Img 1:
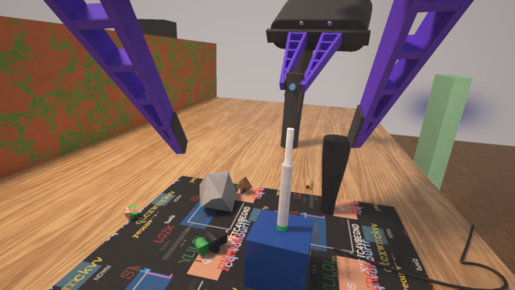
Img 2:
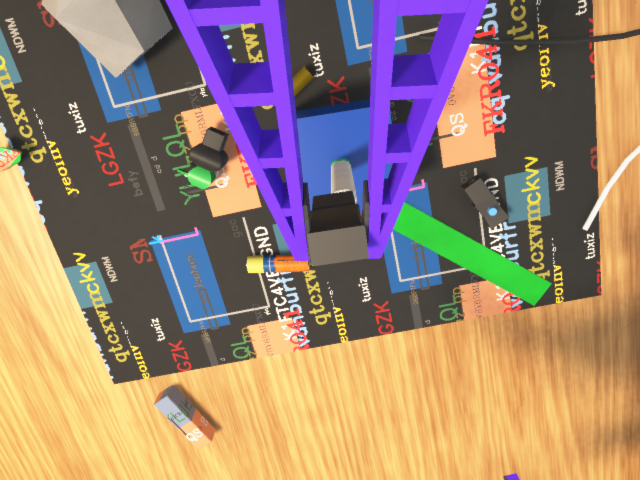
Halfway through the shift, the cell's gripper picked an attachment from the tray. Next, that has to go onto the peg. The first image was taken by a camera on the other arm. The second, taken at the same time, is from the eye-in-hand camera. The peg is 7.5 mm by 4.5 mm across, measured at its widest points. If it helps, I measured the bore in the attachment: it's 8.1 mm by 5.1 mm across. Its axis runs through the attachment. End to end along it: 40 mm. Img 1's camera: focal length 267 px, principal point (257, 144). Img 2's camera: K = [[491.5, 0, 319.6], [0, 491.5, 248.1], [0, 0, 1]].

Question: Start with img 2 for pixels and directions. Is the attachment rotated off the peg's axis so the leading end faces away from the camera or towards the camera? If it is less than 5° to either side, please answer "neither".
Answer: neither

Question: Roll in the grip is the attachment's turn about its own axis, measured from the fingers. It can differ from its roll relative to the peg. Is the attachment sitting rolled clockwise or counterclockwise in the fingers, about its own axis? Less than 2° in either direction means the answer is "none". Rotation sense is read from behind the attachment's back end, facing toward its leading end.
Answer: counterclockwise

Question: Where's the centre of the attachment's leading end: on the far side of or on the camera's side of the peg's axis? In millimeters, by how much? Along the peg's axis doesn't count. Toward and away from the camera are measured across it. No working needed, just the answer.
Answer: camera's side, 11.5 mm
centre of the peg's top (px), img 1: (290, 128)
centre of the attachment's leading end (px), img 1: (290, 112)
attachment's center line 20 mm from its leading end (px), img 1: (292, 93)
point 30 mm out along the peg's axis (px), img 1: (293, 99)
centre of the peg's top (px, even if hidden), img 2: (346, 225)
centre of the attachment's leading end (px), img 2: (334, 208)
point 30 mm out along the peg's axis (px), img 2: (349, 251)
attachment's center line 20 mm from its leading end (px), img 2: (336, 225)
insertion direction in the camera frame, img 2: [0.02, -0.35, 0.94]
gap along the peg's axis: 14.9 mm
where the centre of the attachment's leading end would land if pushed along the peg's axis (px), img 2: (334, 198)
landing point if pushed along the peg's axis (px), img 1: (289, 125)
